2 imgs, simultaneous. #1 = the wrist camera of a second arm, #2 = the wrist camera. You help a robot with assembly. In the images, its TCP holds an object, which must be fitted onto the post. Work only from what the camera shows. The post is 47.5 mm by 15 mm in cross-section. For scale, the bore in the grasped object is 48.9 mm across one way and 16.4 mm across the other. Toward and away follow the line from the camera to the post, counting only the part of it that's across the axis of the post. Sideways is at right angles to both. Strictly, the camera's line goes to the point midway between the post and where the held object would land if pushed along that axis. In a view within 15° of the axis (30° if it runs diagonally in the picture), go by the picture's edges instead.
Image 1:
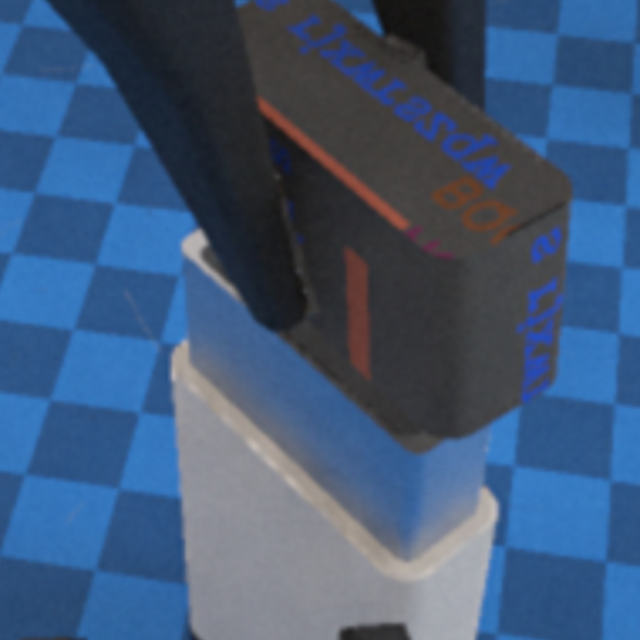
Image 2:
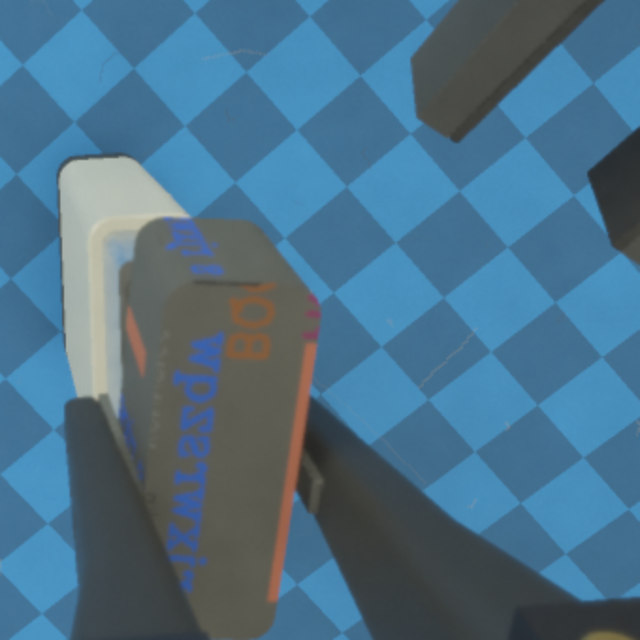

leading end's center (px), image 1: (371, 289)
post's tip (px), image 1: (332, 317)
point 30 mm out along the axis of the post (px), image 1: (339, 153)
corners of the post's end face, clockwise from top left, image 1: (175, 244), (259, 192), (503, 396), (417, 460)
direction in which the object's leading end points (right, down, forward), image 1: [0.07, 0.72, 0.70]
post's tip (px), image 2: (168, 399)
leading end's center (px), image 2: (184, 380)
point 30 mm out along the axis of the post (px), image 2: (203, 472)
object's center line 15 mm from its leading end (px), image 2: (202, 424)
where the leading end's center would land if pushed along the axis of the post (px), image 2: (171, 356)
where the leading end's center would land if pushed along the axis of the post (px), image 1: (367, 353)
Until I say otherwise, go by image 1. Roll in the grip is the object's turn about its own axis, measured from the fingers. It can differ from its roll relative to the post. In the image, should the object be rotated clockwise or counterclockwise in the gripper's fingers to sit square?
counterclockwise
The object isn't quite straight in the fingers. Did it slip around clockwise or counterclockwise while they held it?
It slipped around clockwise, 5 degrees.
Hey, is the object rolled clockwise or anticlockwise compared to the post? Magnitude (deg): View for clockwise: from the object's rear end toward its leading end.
clockwise, 6 degrees
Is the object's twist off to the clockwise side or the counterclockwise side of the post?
clockwise
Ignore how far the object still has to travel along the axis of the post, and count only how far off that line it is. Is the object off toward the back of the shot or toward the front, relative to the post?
Toward the front
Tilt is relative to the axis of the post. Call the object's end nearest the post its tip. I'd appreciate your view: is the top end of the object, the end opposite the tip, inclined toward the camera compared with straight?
No
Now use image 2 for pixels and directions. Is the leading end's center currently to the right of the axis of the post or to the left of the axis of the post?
right
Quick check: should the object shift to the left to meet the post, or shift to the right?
It should shift to the left.
